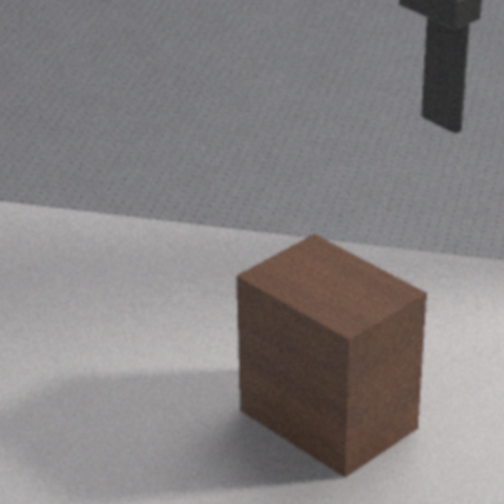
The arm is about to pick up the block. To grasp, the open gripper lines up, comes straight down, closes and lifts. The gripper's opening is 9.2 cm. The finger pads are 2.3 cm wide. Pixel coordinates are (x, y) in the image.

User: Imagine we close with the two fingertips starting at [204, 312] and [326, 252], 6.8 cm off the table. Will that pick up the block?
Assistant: No.
